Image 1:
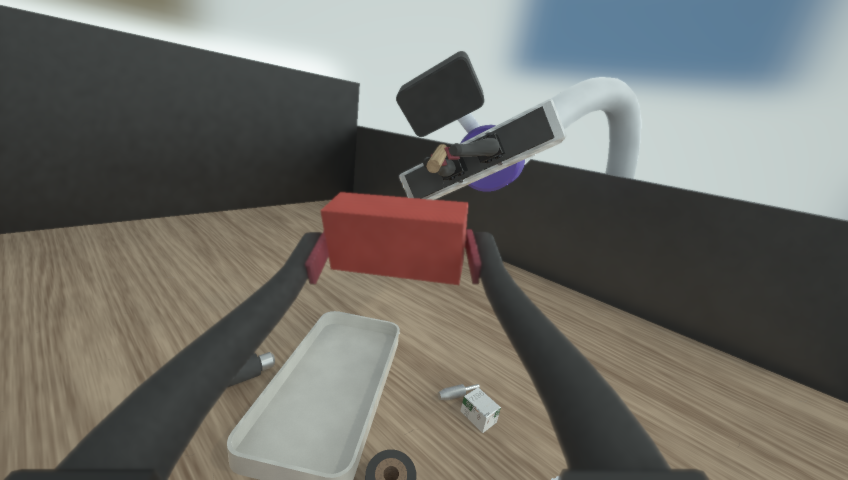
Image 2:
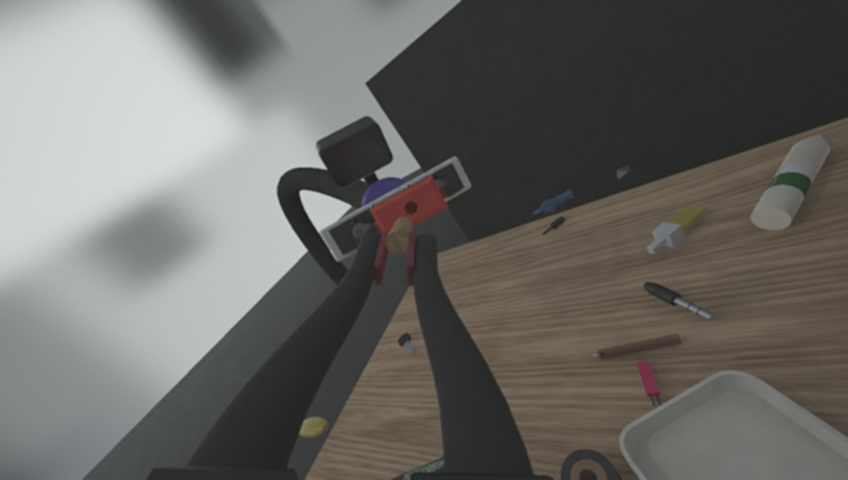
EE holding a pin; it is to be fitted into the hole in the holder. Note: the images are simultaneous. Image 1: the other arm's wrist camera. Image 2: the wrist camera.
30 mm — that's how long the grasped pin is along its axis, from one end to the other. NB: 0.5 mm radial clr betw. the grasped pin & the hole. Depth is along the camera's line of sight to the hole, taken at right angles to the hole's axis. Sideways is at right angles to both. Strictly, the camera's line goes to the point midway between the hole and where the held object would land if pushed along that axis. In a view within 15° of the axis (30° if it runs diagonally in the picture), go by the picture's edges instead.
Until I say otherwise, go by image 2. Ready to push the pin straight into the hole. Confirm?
Yes. It's lined up and straight, so push it straight in.
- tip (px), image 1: (433, 166)
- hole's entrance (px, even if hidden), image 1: (400, 223)
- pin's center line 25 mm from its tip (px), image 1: (441, 152)
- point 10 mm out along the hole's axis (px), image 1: (408, 210)
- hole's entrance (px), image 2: (411, 208)
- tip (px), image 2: (403, 225)
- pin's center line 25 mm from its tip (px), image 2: (398, 239)
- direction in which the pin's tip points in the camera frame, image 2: [0.01, -0.20, 0.98]
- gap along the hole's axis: 61.1 mm
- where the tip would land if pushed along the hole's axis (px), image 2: (411, 208)
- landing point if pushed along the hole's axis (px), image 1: (400, 223)
